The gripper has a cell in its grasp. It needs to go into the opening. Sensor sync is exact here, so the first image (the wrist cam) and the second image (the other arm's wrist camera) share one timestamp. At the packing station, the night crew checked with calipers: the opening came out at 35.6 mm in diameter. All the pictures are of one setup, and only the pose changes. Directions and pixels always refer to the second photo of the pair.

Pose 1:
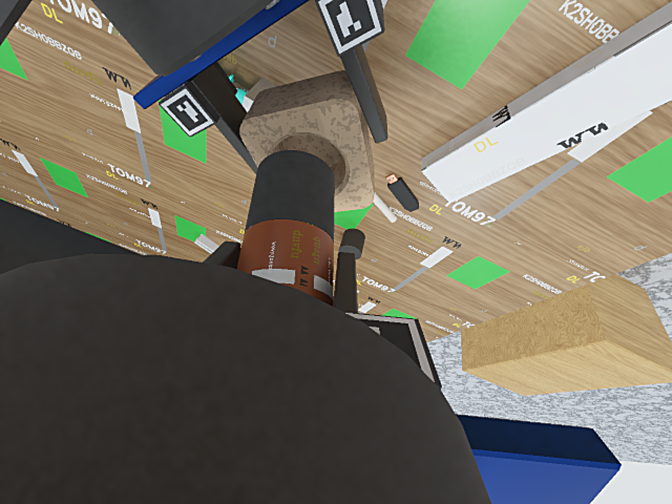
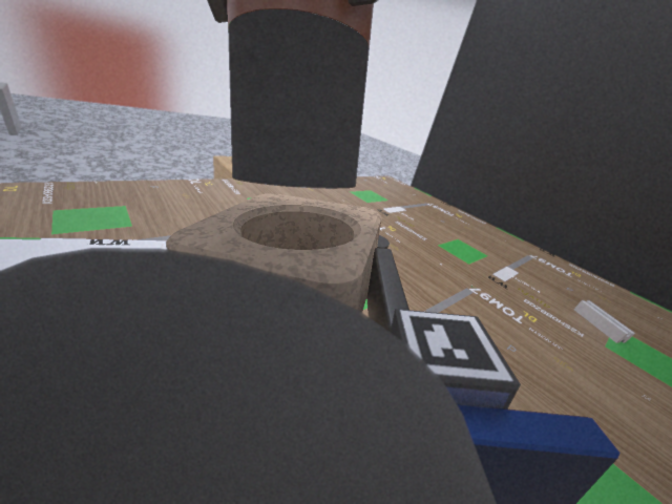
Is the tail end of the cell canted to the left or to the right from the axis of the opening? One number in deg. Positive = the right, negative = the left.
1
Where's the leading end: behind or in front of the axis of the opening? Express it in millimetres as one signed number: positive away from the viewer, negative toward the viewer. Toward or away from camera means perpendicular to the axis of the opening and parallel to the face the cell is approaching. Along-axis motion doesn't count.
-6
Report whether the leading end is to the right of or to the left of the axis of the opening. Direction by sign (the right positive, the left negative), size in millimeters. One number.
-1

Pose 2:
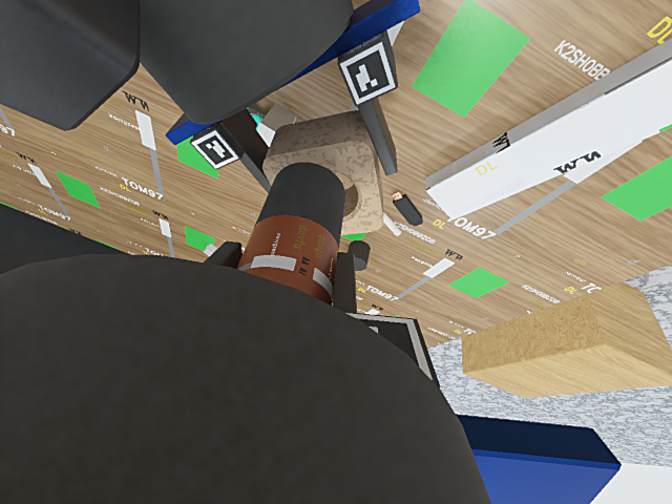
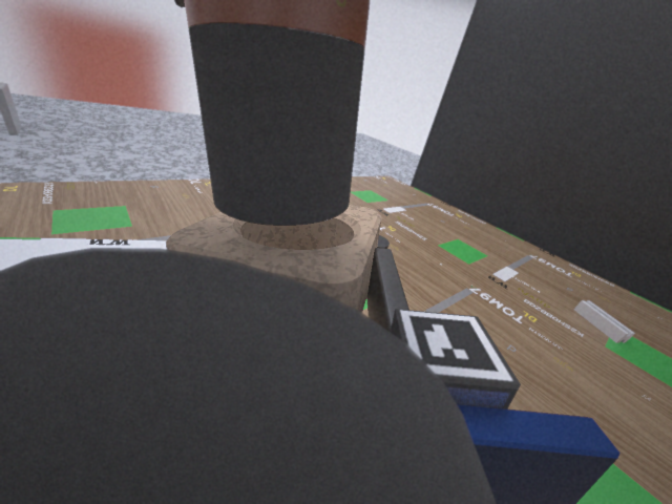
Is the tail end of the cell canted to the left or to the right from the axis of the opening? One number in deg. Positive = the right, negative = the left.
-1
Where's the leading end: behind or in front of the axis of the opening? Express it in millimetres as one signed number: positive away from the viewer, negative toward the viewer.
-14
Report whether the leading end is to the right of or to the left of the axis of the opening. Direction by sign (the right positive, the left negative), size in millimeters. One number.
-4

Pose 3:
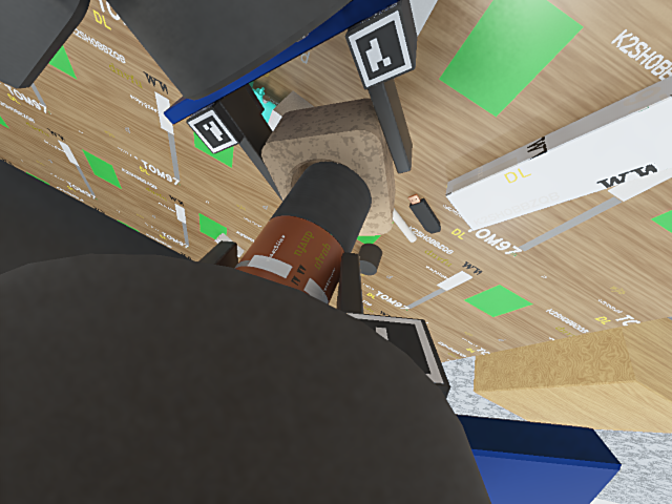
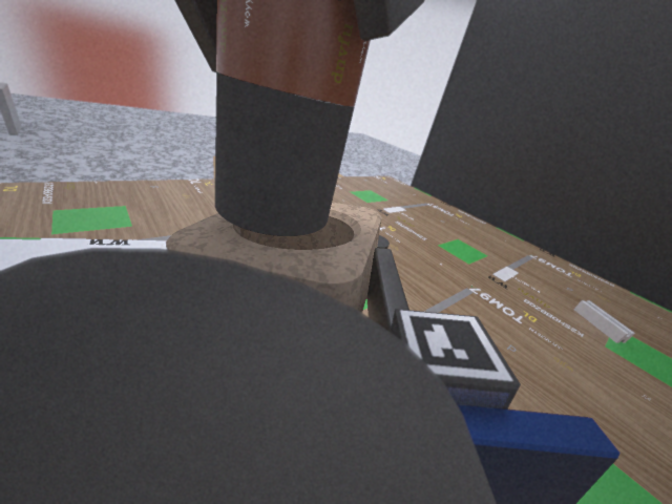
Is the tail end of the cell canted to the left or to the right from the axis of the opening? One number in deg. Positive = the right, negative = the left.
7
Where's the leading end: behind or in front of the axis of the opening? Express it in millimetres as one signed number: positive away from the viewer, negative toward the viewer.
-1
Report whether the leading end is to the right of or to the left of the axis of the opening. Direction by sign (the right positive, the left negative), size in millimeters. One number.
-8

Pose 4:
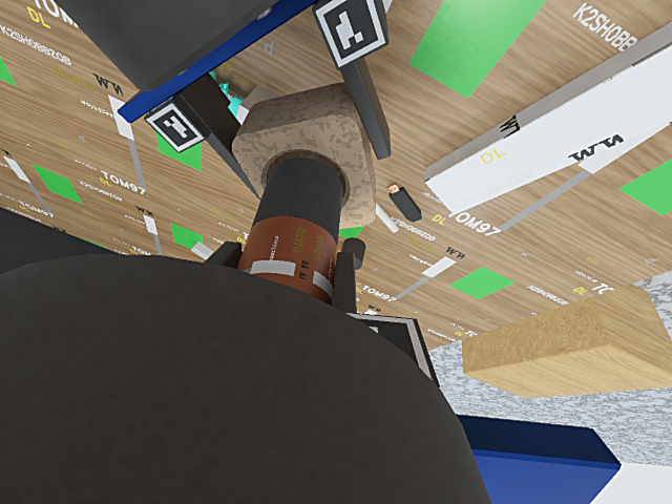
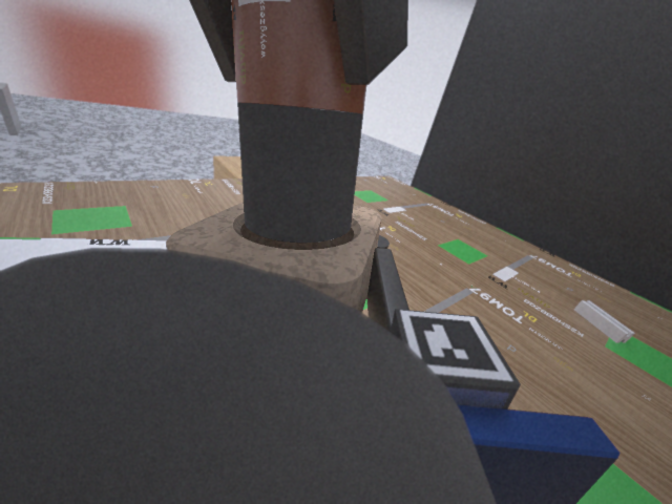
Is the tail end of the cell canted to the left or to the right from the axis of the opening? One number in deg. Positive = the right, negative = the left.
0
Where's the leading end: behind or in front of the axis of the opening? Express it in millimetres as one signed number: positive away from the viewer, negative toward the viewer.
0
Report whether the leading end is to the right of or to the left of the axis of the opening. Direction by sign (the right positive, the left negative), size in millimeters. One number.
0
